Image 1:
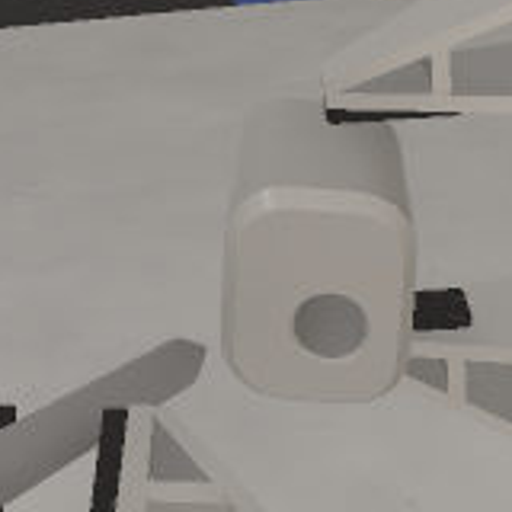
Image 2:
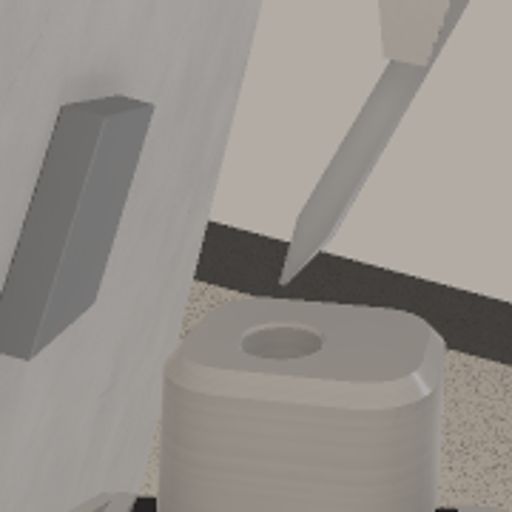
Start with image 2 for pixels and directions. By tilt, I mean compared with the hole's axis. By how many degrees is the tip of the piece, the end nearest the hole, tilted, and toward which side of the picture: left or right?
29° to the left
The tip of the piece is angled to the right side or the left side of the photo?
It is angled to the left side.
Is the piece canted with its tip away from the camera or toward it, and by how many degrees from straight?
Tip toward the camera, 13°
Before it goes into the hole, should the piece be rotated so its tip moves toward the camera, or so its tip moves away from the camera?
It should be rotated so its tip moves away from the camera.
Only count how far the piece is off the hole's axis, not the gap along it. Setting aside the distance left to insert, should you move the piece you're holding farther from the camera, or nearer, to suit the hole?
Nearer
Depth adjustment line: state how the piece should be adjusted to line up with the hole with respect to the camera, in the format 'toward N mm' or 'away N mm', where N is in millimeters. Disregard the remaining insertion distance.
toward 13 mm
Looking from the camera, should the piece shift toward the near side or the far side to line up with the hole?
Near side
